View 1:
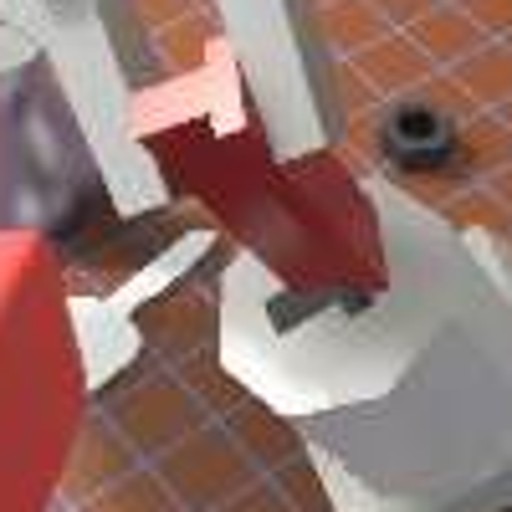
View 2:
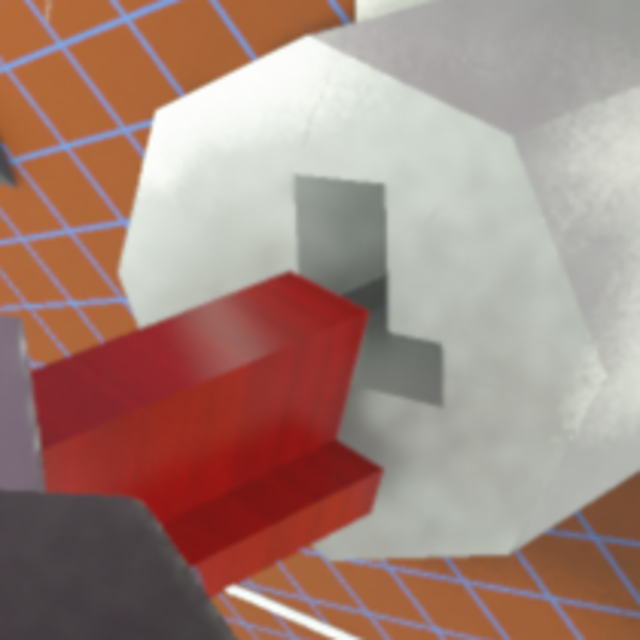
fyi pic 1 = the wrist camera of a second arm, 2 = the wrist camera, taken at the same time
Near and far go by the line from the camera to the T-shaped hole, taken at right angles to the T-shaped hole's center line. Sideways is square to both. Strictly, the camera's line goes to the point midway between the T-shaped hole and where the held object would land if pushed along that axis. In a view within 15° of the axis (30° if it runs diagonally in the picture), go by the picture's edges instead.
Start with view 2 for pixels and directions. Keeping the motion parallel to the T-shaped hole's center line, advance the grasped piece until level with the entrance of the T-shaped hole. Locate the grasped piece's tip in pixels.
(340, 362)
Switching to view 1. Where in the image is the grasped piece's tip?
(338, 262)
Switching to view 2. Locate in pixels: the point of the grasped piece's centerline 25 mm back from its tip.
(102, 469)
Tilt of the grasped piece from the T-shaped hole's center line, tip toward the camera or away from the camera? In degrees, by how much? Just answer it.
toward, 1.5°
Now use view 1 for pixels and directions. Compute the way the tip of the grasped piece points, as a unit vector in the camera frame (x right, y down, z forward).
[0.31, 0.41, 0.86]
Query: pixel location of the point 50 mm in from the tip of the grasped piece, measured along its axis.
(217, 132)
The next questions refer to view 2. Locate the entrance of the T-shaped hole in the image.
(341, 283)
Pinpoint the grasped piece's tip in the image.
(308, 377)
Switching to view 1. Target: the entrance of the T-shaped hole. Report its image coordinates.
(313, 293)
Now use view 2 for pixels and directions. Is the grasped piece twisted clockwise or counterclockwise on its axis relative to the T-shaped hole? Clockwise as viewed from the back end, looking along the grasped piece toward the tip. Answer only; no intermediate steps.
clockwise
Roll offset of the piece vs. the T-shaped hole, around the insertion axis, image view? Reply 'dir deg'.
cw 16.1
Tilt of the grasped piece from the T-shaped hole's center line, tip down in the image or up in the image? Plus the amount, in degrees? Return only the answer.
down, 1.1°
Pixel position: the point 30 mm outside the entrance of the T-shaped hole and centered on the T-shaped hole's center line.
(100, 388)
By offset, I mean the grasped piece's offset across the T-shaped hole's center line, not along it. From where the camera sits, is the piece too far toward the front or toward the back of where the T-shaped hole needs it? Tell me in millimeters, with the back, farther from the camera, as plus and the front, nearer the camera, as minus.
+4.4 mm
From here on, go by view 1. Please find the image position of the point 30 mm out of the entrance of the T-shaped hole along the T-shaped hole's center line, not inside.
(242, 218)
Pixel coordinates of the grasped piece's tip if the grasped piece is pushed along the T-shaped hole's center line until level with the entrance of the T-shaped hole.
(348, 273)
